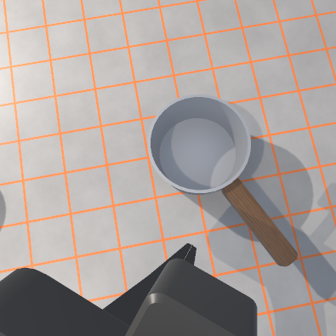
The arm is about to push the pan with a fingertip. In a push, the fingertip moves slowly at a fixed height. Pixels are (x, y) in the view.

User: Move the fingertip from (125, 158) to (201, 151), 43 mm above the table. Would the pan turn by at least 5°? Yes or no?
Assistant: No
